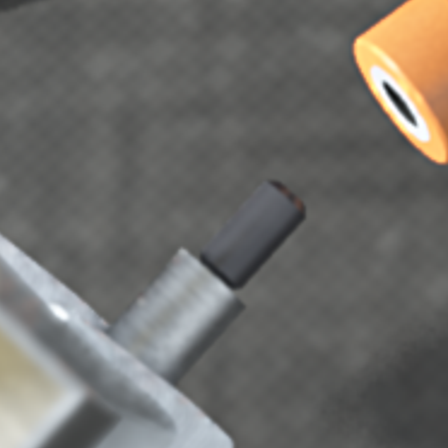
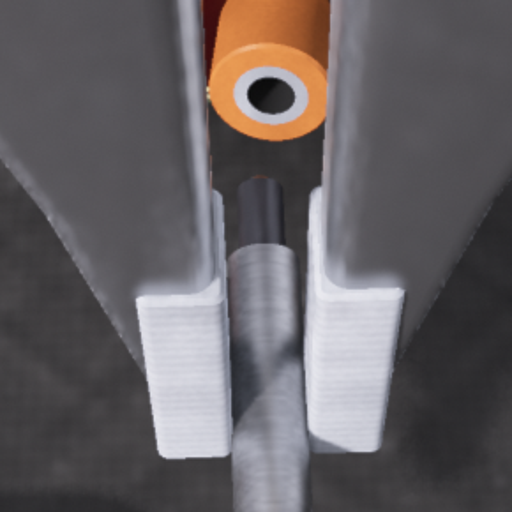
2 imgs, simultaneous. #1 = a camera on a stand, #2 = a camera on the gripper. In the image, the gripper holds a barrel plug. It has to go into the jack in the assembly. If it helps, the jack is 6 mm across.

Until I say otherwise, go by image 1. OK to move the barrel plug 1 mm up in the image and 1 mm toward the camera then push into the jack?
Not yet. Swing the barrel plug's rear end 11 degrees up in the image and 4 degrees toward the camera, pivoting on its leading end. Then make that move, and slide it straight in.
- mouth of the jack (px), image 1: (400, 103)
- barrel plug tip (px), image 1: (291, 193)
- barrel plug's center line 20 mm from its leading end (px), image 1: (150, 347)
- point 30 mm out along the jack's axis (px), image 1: (155, 289)
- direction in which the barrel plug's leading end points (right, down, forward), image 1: [0.65, -0.73, 0.22]
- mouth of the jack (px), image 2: (271, 95)
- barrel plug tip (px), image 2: (259, 185)
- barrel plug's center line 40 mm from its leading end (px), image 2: (272, 491)
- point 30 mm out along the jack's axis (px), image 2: (246, 281)
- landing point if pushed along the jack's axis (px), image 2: (270, 103)
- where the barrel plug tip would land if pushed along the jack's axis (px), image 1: (401, 109)
